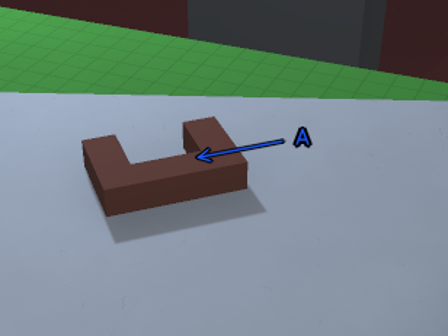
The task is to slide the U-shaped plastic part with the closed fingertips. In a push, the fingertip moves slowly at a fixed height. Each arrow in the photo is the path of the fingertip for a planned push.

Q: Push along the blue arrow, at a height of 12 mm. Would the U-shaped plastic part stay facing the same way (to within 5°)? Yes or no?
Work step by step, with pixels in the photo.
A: The push goes from [282, 141] to [198, 157].
In the photo, it goes mostly left.
The center of mass is at [165, 168]. Projected to the push's height, it's at [165, 163].
The push's line passes through the center of mass.
Pushing left, through the center of mass, slides it with almost no turn.
Answer: Yes
